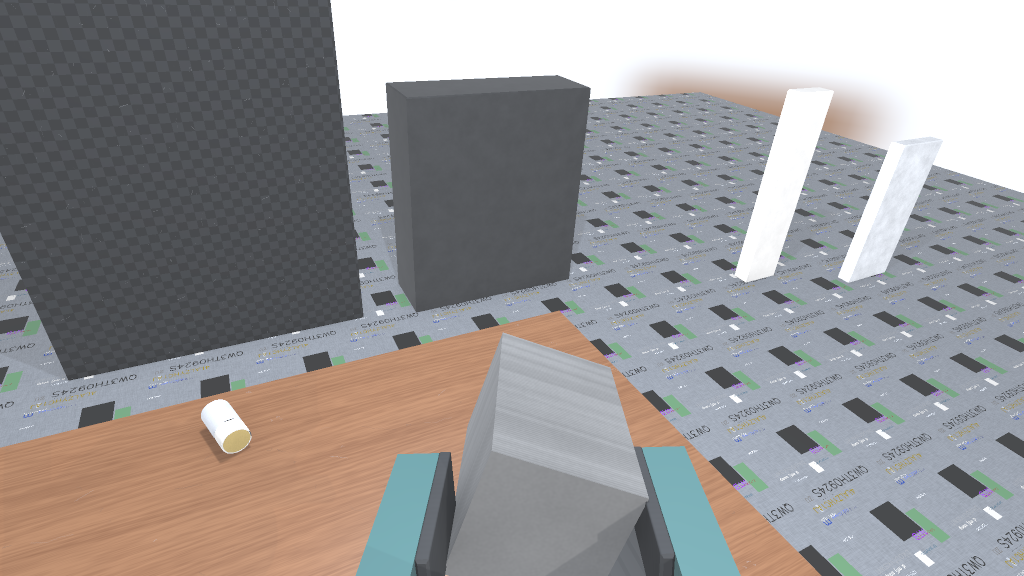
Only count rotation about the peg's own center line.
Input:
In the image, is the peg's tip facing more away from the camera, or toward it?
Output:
Away
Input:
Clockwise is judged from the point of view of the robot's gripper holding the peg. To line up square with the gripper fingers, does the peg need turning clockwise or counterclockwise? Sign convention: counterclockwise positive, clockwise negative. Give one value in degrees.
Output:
+22
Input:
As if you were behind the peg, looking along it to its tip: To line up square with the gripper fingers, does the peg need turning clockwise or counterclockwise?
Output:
Counterclockwise
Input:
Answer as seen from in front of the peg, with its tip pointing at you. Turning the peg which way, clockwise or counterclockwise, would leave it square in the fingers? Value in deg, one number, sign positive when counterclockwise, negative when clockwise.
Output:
-22
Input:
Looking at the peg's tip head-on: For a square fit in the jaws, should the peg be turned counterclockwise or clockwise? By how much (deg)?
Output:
22° clockwise
